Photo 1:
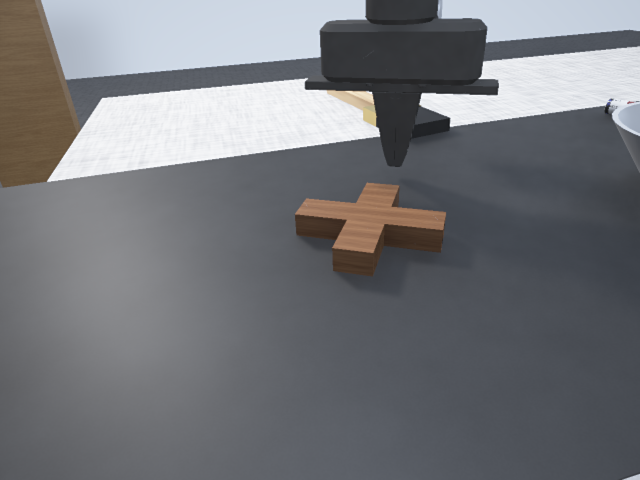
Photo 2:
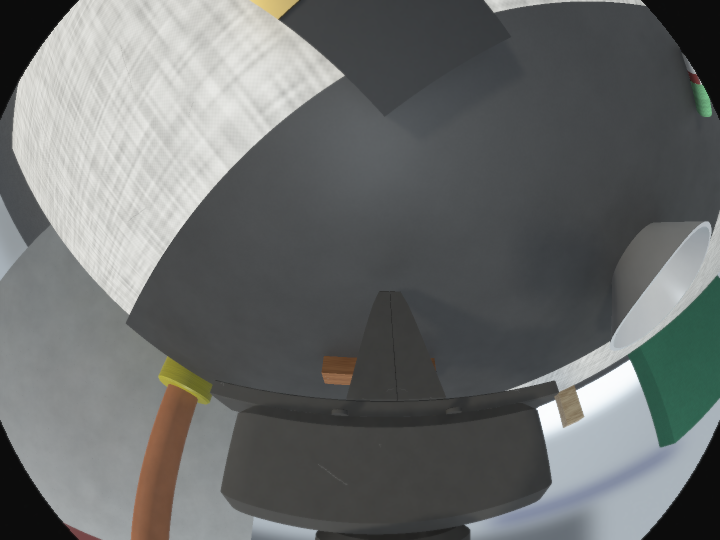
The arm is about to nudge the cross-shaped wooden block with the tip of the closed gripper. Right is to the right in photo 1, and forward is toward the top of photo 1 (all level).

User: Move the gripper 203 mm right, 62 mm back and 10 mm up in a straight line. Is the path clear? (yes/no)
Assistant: no
